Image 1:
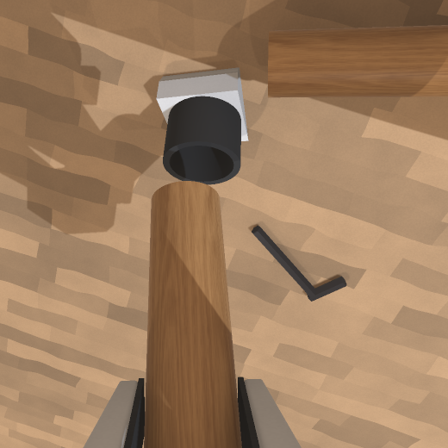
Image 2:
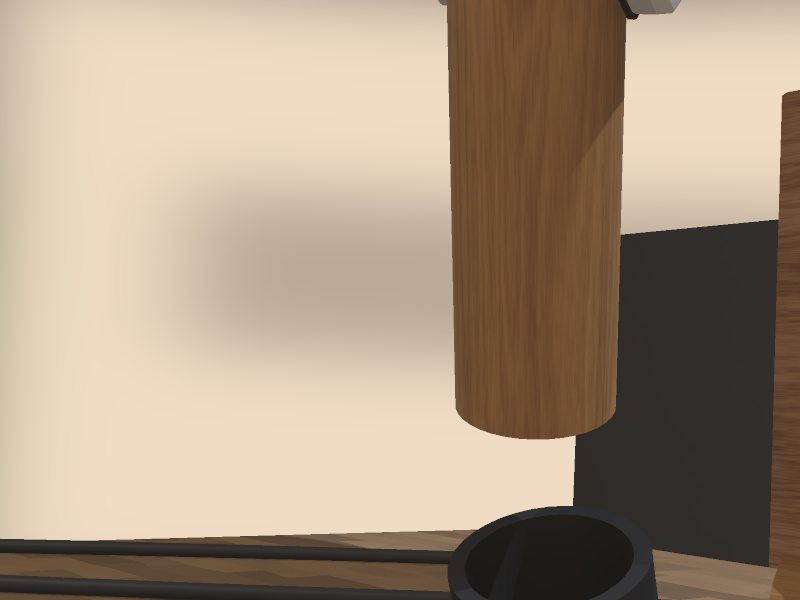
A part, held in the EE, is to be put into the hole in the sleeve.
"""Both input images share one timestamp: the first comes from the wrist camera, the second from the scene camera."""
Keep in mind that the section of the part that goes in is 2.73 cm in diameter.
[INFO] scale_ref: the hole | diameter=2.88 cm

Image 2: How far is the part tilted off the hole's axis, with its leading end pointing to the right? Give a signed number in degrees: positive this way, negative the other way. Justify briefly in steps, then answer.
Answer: Leading end at (535, 403)
50 mm back along its center line: (535, 114)
If it were straight, that would be at (491, 119)
The difference has a component of 44.2 px to the right
At about 6.4 px/mm, that's 44.2 / 6.4 = 6.9 mm
Its back end leans asin(6.9 / 50) = 8° that way, so its leading end points to the left
So: -8

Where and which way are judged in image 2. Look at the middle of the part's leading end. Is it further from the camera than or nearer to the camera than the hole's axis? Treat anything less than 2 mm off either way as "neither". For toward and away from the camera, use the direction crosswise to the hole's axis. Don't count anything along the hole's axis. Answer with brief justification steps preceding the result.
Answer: Image 2: leading end at (535, 403), hole at (548, 559)
Image 1: leading end at (185, 201), hole at (201, 164)
Let g be the gap along the axis, d the offset away from image 2's camera, and s the offset to the right in image 2
s ≈ 1.7 mm
In image 2 it looks 26.1 mm out along the axis: 0.84 g + 0.53 d = 26.1
In image 1 it looks 15.0 mm out along the axis: 0.83 g - 0.43 d - 0.34 s = 15.0
Solving: g = 24.3 mm, d = 10.7 mm
So: Further

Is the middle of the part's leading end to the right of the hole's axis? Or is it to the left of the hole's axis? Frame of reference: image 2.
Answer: Right
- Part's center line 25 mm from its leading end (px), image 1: (187, 259)
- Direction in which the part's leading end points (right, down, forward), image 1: [-0.03, -0.77, 0.64]
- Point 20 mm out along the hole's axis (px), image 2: (532, 455)
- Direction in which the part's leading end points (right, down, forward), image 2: [0.03, 0.93, 0.36]
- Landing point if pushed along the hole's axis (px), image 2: (553, 525)
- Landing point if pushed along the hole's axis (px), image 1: (190, 151)
